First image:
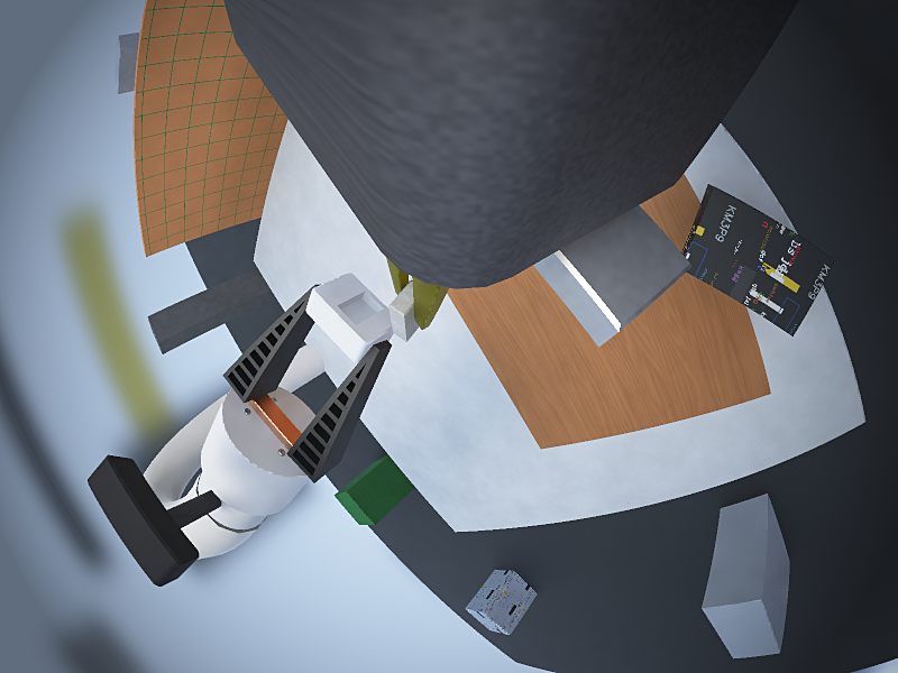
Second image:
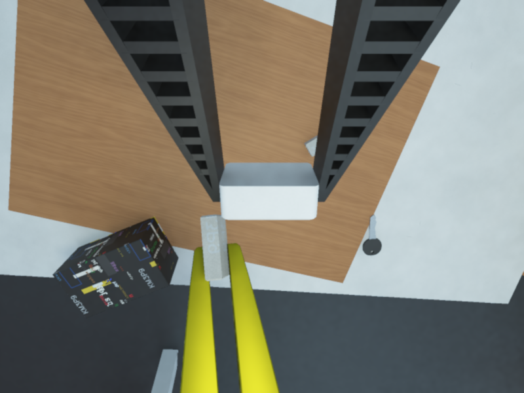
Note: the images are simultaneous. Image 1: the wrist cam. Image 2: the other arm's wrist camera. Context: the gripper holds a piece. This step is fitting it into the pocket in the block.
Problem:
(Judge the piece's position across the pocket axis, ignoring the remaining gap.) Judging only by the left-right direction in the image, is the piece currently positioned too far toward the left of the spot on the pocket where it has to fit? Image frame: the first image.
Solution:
No

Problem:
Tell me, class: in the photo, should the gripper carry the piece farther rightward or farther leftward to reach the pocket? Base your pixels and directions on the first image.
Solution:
It should carry it farther leftward.

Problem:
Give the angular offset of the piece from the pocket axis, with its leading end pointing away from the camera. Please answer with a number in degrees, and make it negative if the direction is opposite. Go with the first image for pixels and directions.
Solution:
28

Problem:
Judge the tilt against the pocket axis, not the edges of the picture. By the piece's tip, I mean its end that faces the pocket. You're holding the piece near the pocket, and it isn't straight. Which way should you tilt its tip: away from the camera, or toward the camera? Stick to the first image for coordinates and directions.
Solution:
toward

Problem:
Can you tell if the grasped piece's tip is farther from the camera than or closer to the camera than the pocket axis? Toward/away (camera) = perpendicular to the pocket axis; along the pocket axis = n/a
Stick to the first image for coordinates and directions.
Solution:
closer

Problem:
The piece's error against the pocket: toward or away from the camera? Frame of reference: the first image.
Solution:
Toward

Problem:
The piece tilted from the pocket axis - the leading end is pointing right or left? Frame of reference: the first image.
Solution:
right

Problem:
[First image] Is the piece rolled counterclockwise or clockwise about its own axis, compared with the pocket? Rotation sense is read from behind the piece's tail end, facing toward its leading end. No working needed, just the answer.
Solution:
counterclockwise

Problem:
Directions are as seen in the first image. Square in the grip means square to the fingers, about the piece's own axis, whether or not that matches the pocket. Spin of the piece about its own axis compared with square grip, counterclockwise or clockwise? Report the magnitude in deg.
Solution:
21 degrees counterclockwise

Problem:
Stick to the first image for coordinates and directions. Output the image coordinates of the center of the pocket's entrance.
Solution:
(360, 307)

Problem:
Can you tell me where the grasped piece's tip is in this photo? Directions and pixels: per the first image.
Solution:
(409, 326)

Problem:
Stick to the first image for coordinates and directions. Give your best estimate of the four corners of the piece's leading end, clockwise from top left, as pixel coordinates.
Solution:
(412, 312), (423, 319), (406, 340), (395, 333)

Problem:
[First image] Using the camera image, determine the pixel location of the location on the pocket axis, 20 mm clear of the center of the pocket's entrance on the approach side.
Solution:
(374, 279)

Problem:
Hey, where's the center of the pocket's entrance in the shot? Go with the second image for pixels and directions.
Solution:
(264, 204)

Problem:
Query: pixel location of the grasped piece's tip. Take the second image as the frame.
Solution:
(213, 215)

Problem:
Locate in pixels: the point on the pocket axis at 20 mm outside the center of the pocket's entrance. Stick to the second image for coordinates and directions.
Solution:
(264, 240)

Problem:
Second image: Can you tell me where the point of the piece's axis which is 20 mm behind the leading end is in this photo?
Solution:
(216, 256)

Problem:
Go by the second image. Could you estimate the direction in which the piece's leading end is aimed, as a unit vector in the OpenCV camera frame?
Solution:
[-0.10, -0.99, 0.11]

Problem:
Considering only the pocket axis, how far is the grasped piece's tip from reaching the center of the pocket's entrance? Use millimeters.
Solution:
8.7 mm

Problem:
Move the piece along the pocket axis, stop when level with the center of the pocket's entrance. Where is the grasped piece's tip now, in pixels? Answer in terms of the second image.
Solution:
(211, 199)

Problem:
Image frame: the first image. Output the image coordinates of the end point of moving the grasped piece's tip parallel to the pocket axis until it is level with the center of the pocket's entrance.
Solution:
(402, 337)

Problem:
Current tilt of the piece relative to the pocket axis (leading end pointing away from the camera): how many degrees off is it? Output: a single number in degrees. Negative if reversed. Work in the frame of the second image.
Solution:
32

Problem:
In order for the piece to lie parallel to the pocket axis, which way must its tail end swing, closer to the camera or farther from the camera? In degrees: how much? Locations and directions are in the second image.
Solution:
32 degrees farther
